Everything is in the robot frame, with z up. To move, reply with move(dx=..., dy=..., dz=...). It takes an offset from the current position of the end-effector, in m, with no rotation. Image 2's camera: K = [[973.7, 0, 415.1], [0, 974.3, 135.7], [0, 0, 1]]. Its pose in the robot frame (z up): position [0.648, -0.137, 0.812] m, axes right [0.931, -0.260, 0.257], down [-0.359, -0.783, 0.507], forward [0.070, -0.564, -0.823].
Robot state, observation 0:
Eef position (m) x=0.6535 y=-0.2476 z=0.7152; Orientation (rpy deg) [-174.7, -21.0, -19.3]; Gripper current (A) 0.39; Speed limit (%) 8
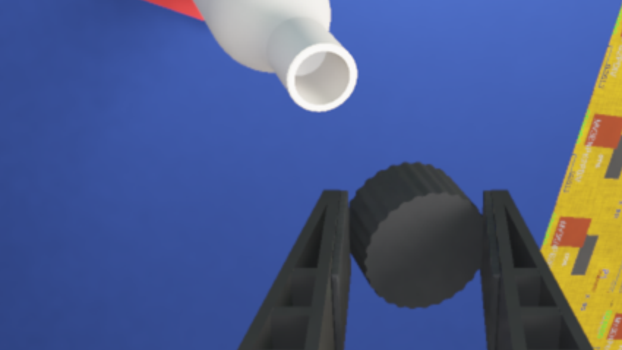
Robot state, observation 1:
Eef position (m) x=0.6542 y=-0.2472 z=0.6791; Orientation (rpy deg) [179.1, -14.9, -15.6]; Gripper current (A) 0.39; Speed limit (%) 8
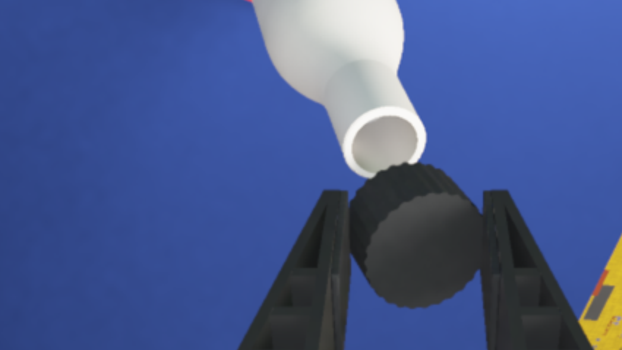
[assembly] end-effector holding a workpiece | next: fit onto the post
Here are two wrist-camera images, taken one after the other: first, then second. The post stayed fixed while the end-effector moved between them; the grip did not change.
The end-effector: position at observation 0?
x=0.6535 y=-0.2476 z=0.7152
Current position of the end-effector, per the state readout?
x=0.6542 y=-0.2472 z=0.6791
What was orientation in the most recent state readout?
[179.1, -14.9, -15.6]
